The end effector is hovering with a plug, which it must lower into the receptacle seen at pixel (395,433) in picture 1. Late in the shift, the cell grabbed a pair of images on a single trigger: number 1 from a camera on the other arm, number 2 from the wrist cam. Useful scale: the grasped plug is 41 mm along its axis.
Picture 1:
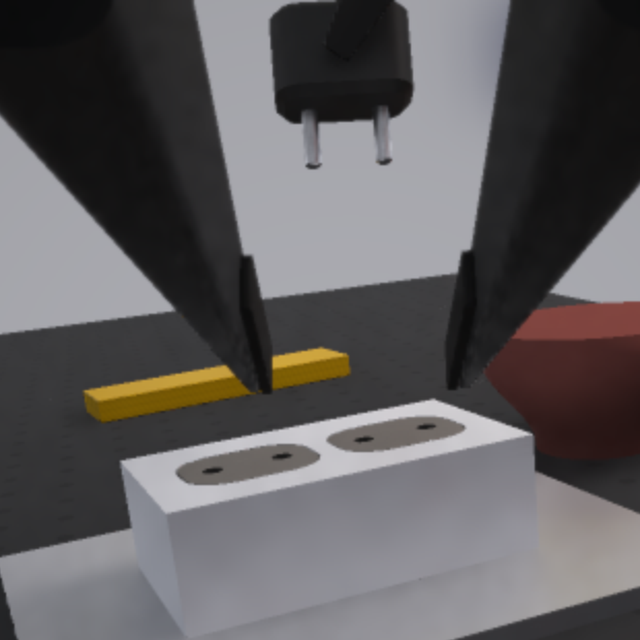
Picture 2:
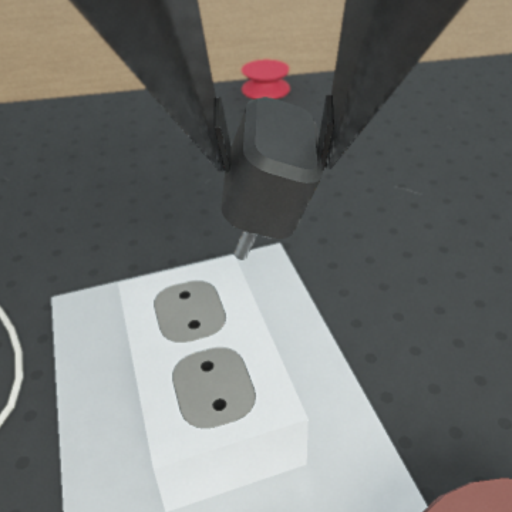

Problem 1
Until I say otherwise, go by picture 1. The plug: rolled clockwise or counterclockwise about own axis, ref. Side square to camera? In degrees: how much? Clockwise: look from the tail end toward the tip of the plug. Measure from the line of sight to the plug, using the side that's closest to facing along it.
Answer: 3° counterclockwise

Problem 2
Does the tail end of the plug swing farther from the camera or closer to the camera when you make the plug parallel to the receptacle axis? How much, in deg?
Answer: 21° closer

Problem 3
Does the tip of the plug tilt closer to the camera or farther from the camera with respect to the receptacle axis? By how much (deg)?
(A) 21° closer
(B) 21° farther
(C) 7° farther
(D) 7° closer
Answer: A

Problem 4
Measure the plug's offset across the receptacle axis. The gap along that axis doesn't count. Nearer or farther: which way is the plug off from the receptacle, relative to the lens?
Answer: Farther

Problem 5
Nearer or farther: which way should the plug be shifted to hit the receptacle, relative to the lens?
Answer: Nearer

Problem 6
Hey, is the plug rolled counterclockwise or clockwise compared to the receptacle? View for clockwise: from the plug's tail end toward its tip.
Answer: clockwise

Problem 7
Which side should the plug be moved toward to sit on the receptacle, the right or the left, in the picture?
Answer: right

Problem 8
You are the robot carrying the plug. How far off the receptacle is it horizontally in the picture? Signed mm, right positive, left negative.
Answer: -5.5 mm

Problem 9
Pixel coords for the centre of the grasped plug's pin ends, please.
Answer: [349, 164]

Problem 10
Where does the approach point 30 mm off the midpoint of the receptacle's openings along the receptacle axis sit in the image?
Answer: [385, 324]

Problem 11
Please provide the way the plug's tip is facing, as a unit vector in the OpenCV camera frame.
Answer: [0.08, 1.00, -0.06]

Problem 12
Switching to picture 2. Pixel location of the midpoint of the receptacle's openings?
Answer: [213, 384]

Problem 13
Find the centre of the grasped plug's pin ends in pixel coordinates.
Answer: [241, 235]

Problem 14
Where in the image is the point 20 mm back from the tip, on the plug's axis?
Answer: [261, 187]

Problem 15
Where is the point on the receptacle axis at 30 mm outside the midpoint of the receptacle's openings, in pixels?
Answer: [206, 333]

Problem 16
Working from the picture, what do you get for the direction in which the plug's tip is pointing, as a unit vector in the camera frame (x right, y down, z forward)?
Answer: [-0.33, 0.71, 0.62]

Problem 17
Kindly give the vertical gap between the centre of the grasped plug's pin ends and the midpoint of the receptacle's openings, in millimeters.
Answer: 71.2

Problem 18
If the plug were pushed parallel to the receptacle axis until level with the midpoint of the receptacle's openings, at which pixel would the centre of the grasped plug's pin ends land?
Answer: [250, 375]

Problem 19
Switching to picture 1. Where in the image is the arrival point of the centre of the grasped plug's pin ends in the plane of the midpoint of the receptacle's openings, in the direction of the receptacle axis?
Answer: [374, 422]
